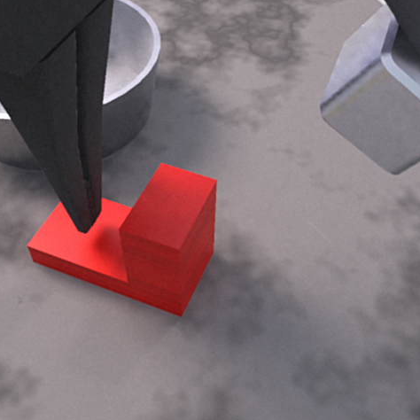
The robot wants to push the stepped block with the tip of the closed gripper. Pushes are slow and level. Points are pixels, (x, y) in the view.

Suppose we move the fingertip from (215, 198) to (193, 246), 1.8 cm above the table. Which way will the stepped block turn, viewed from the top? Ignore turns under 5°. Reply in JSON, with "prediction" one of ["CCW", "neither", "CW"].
{"prediction": "CW"}
